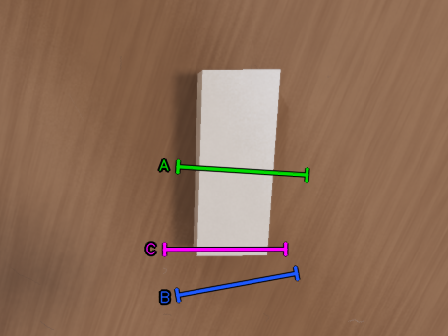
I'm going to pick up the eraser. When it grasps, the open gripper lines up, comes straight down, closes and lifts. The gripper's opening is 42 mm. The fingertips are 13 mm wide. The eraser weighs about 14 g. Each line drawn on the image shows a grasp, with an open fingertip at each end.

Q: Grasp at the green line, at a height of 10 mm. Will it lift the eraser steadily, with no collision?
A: Yes
